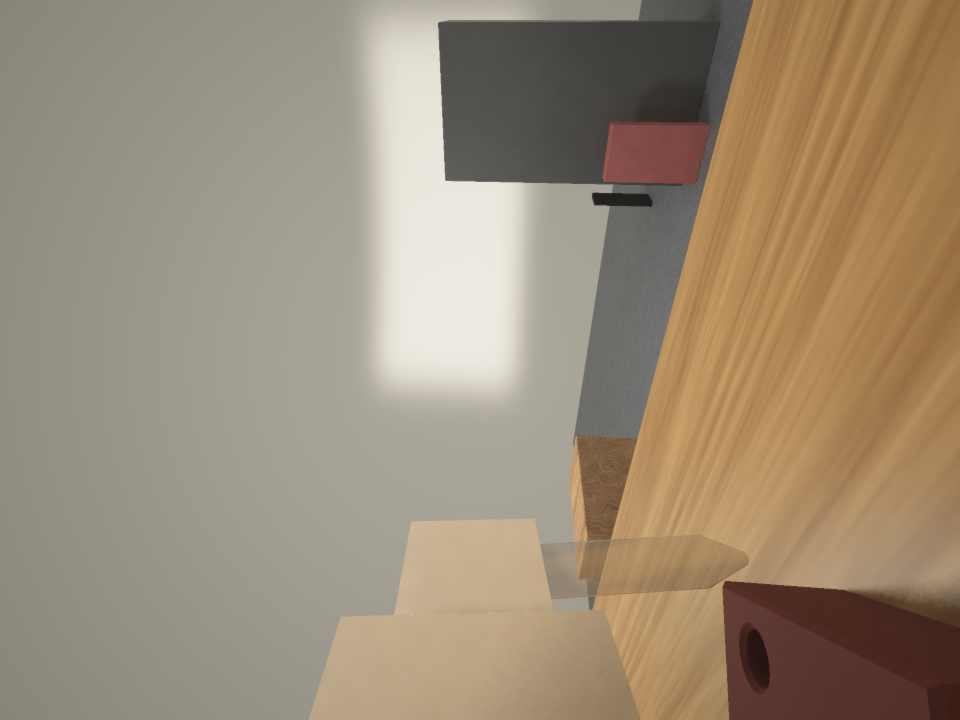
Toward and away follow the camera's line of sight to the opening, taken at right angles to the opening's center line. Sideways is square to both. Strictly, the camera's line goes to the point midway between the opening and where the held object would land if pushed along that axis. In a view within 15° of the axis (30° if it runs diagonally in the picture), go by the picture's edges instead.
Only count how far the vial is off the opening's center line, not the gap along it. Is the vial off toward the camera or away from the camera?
toward the camera

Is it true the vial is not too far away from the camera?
Yes

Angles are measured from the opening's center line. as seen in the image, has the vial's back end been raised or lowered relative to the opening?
it's been lowered.

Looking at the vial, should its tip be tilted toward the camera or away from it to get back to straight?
toward

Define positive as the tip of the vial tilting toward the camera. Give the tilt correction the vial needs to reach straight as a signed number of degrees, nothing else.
5

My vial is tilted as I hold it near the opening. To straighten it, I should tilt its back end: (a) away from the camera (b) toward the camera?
a

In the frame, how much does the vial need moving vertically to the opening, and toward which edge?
17.2 mm, toward the bottom edge

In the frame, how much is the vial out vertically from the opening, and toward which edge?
17.2 mm, toward the top edge

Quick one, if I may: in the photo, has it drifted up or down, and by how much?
Up, 17.2 mm
